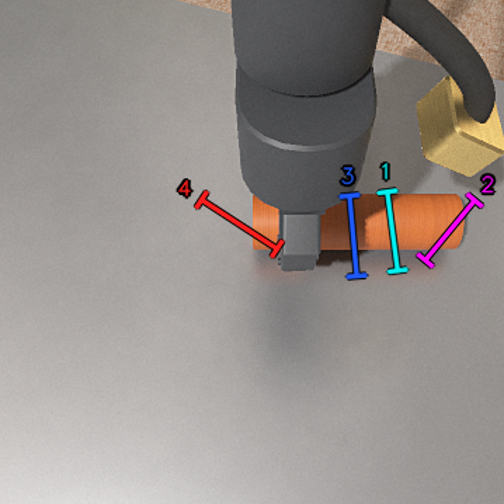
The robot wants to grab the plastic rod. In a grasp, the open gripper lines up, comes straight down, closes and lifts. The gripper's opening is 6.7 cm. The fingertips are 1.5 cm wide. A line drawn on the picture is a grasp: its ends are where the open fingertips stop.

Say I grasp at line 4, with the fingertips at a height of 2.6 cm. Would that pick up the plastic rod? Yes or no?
No
